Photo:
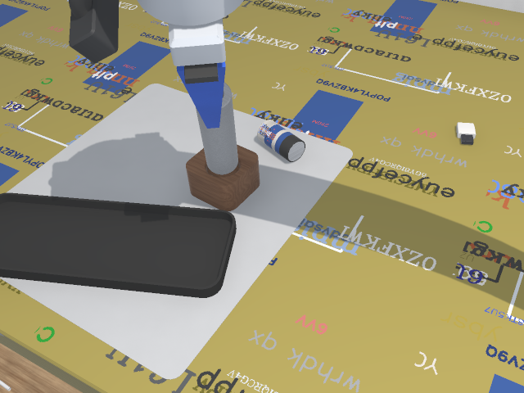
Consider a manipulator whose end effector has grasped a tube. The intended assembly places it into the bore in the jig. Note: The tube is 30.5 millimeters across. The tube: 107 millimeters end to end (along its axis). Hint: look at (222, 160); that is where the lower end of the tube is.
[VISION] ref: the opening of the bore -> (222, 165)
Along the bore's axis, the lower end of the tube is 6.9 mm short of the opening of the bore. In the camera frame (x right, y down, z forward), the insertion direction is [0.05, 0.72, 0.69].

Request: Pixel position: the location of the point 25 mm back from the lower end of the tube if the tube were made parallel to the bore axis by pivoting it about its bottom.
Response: (219, 140)
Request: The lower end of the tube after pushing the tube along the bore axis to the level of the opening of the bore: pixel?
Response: (223, 166)
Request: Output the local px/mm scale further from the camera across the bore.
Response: 0.7
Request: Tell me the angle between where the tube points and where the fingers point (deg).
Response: 0
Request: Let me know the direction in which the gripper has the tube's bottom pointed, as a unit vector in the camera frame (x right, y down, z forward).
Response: [0.01, 0.44, 0.90]
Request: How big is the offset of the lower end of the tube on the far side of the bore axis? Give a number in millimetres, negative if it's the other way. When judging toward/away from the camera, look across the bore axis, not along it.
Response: -1.6
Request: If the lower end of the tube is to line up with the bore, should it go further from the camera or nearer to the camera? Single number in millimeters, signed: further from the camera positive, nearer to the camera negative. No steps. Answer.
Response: 1.6
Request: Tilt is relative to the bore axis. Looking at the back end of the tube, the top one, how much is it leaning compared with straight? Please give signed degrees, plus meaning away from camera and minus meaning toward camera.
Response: -20°
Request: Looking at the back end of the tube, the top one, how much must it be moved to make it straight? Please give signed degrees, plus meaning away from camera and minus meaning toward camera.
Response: +20°
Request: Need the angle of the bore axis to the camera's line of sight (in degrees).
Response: 50
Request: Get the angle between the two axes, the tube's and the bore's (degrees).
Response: 20
